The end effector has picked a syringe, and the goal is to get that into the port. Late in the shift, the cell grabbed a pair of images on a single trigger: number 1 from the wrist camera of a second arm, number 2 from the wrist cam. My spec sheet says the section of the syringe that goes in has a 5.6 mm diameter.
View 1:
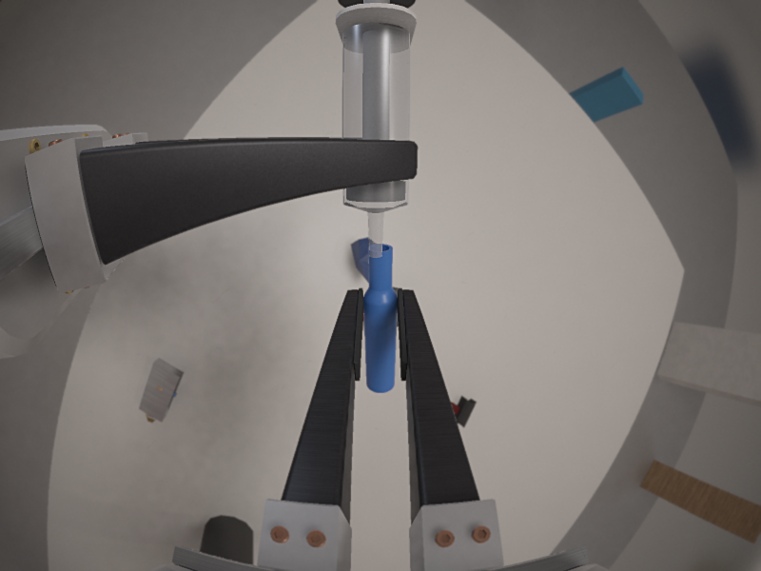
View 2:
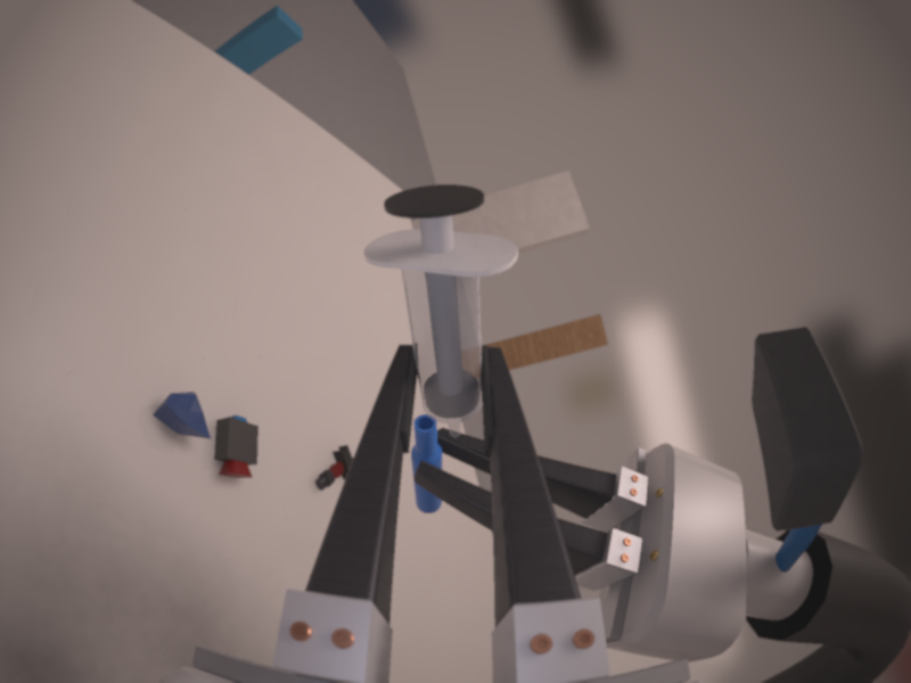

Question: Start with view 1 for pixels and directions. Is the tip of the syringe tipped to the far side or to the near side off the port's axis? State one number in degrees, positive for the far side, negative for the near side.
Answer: -6
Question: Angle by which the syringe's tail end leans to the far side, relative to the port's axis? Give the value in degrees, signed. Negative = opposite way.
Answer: 6
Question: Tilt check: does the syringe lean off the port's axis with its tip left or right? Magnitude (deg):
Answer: 0°
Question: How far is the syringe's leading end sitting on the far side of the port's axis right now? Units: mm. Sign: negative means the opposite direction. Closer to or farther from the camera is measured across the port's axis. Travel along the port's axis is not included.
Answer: -14.3
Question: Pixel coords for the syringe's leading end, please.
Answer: (375, 255)
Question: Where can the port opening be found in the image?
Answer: (380, 247)
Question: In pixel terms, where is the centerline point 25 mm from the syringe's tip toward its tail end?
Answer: (375, 185)
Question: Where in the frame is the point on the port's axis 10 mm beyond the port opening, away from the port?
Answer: (380, 224)
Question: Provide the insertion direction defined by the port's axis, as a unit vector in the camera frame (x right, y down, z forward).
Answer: [0.00, 0.89, 0.46]
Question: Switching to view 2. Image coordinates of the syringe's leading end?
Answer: (455, 433)
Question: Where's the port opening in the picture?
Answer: (425, 423)
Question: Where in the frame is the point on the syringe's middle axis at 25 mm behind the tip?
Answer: (451, 389)
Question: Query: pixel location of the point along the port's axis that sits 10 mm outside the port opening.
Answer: (424, 408)
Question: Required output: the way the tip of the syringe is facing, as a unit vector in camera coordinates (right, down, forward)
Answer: [0.06, 0.80, 0.60]
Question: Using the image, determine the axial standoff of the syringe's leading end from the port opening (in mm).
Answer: 2.4
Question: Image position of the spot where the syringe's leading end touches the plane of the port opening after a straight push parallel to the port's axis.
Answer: (455, 436)
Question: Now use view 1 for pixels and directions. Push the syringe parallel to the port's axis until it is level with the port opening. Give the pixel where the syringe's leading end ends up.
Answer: (375, 262)
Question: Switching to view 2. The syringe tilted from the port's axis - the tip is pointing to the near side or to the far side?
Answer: near side
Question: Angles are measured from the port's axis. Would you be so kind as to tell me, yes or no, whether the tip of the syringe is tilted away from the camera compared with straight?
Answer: No
